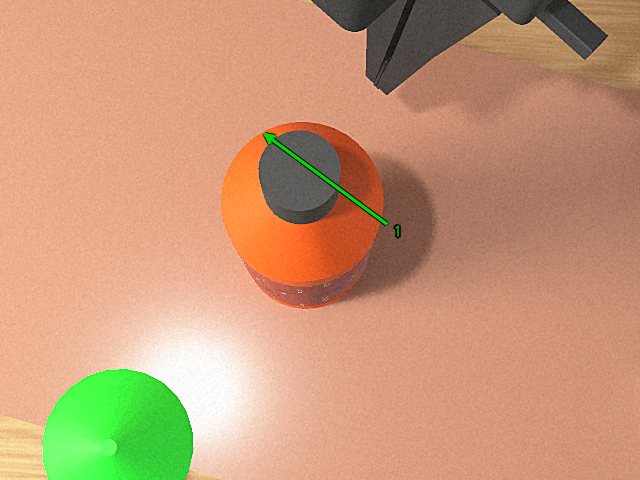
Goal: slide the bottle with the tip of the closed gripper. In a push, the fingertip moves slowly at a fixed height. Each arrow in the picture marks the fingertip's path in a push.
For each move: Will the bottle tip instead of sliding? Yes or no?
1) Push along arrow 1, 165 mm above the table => Yes
